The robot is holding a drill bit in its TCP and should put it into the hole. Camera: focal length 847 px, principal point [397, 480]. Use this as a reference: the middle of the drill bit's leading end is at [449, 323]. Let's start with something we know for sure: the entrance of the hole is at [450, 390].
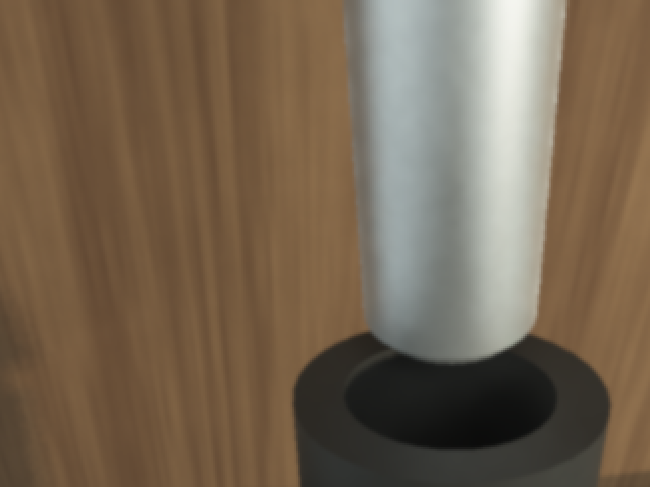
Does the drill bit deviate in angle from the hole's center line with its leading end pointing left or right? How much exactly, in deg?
1° right
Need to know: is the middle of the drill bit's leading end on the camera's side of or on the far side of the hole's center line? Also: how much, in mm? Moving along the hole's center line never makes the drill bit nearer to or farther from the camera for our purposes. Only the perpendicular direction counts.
6.9 mm to the far side
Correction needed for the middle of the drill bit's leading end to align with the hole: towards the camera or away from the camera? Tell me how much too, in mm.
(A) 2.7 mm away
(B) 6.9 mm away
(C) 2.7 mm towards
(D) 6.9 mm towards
D
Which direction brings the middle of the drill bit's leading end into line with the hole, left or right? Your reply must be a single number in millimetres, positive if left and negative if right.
-0.2
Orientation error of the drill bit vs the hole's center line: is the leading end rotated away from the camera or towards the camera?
away
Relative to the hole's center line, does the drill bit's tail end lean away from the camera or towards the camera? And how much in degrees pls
7° towards
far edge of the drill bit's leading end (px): [451, 288]
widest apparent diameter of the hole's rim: 214 px
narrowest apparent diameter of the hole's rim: 108 px
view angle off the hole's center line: 60°
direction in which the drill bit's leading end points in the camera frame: [0.03, 0.72, 0.69]
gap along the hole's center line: 1.4 mm
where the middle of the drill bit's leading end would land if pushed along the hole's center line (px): [449, 342]
